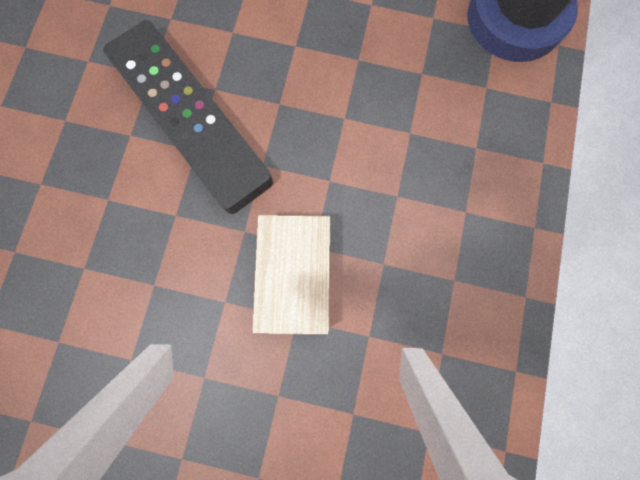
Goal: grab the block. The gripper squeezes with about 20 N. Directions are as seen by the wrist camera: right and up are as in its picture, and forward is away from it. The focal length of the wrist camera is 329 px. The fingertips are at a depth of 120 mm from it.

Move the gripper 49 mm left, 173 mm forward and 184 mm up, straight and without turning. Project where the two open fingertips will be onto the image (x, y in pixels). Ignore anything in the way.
(204, 82) and (298, 84)

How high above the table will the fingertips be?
-1 mm

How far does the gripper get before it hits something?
About 218 mm

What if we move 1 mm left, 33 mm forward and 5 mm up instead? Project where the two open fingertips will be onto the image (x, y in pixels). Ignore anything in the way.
(202, 324) and (382, 326)

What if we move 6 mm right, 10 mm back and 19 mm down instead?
(177, 430) and (425, 433)

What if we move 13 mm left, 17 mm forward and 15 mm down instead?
(160, 383) and (359, 385)

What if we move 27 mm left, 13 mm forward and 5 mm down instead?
(120, 361) and (326, 364)

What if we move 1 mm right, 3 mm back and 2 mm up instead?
(171, 359) and (405, 362)

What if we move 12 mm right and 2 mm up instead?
(204, 356) and (431, 360)

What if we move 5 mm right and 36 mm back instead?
(128, 413) and (454, 417)

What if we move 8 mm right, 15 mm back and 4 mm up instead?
(177, 366) and (438, 369)
